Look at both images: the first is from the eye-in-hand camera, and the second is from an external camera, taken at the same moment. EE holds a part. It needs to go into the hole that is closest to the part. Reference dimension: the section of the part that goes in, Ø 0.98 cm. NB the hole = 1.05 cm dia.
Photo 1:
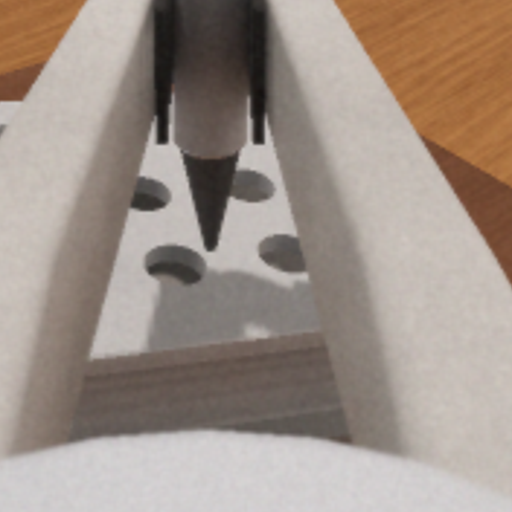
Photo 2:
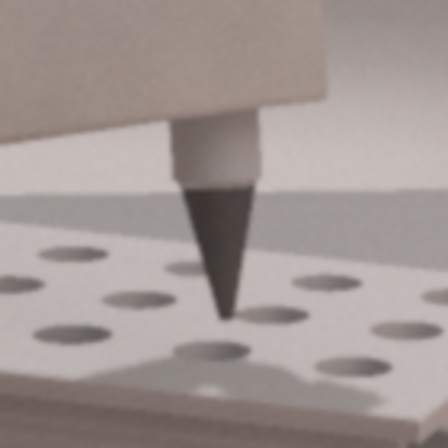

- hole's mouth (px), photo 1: (175, 264)
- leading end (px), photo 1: (210, 248)
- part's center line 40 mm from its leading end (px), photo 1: (210, 12)
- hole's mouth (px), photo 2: (212, 350)
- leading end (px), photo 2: (226, 320)
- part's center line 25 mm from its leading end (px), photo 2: (214, 133)
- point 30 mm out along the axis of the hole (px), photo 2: (211, 134)
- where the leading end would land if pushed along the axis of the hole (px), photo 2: (226, 361)
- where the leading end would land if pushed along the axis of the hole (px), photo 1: (205, 278)

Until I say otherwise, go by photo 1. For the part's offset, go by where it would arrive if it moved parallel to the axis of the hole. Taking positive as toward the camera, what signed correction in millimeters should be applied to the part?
-2.3 mm

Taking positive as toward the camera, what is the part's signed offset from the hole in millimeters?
+2.3 mm

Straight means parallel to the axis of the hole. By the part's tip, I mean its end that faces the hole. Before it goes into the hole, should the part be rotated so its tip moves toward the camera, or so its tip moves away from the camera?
It should be rotated so its tip moves away from the camera.

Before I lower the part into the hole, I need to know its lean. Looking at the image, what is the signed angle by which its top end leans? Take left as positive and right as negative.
8°

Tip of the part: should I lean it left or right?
Left.
